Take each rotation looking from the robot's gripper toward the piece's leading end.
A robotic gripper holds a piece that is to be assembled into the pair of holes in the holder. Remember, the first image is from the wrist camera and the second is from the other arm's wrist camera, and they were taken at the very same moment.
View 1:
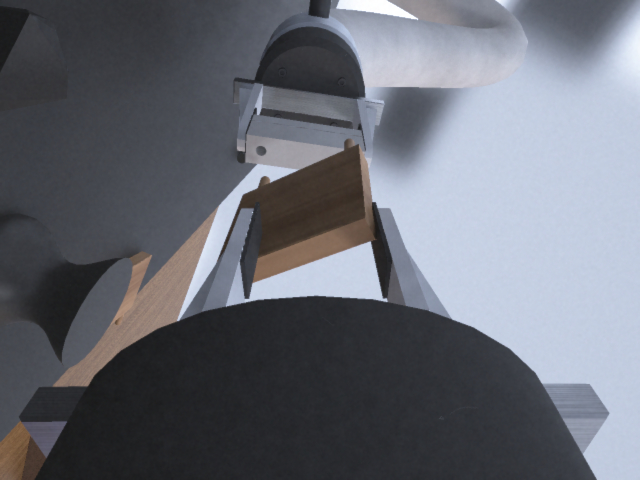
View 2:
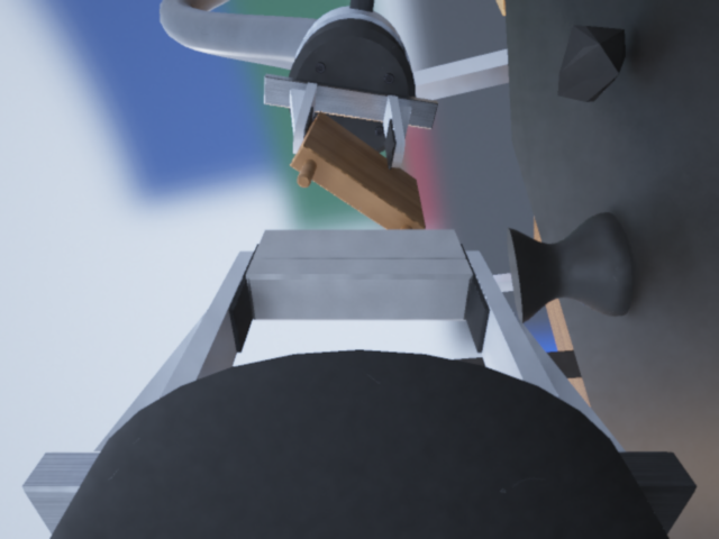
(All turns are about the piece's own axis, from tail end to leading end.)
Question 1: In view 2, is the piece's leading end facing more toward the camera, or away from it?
toward
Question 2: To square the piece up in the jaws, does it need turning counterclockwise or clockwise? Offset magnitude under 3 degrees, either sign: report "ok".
clockwise
